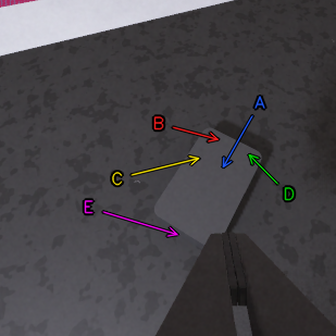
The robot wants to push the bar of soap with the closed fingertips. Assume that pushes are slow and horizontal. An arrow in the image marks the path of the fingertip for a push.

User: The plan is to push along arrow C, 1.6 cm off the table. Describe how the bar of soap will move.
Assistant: It slides, and turns clockwise by about 20° (seen from above).
